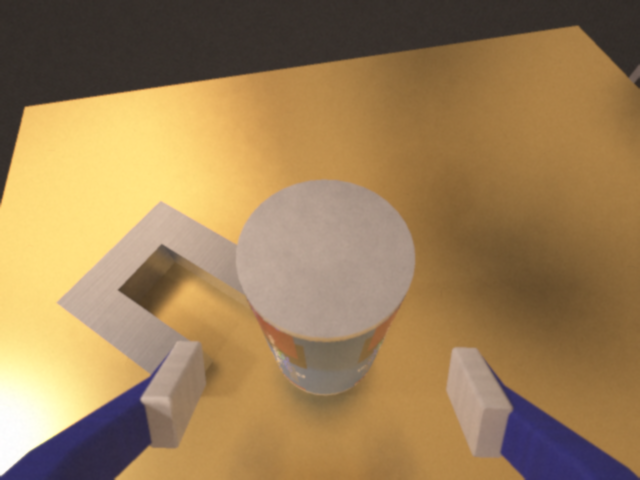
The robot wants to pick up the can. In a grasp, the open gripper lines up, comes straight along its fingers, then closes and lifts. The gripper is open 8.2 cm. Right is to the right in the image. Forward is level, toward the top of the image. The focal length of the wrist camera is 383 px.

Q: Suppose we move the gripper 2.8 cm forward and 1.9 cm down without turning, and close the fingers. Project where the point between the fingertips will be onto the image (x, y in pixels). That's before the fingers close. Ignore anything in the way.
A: (324, 308)

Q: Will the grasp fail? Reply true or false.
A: false

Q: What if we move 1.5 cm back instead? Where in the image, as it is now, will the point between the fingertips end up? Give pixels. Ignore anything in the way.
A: (326, 414)

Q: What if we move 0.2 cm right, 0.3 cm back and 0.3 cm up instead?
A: (332, 374)

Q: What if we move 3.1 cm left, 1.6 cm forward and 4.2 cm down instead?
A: (256, 349)

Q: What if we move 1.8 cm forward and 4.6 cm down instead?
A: (325, 347)
